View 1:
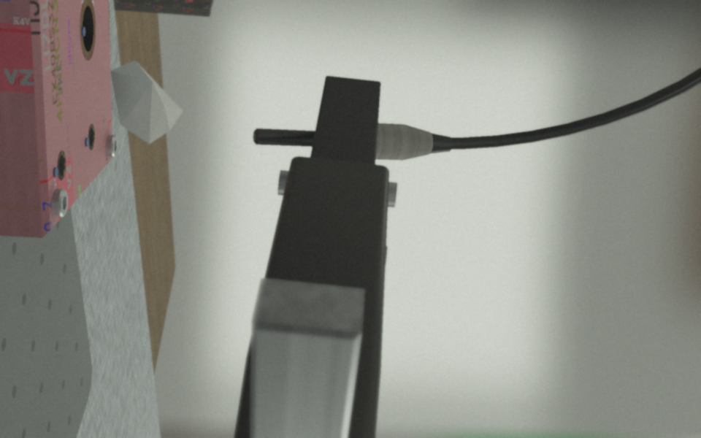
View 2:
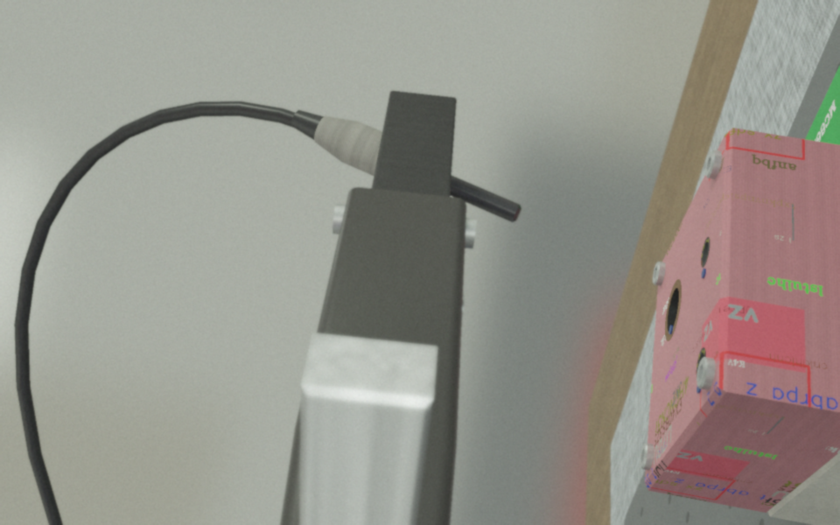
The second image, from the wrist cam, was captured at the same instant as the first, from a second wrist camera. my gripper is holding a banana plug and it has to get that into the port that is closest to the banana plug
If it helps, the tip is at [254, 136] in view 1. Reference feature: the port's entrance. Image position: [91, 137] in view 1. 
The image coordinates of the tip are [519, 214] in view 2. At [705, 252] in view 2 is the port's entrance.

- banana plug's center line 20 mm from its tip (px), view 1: [334, 139]
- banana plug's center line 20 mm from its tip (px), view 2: [429, 176]
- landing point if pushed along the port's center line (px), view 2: [703, 246]
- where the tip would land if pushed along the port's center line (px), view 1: [93, 126]
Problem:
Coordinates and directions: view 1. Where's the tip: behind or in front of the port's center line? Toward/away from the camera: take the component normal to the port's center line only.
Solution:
behind
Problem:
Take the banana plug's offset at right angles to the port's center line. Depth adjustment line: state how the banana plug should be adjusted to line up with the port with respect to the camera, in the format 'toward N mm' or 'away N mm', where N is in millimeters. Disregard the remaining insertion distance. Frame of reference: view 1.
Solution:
toward 2.1 mm
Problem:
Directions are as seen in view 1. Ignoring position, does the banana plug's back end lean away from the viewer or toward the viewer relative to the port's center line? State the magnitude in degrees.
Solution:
15.0° away
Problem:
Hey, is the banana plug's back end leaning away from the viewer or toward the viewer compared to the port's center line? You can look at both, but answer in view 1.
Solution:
away
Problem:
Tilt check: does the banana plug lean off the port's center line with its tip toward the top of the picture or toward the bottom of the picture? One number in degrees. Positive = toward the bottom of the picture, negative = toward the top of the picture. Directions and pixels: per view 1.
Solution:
1.3
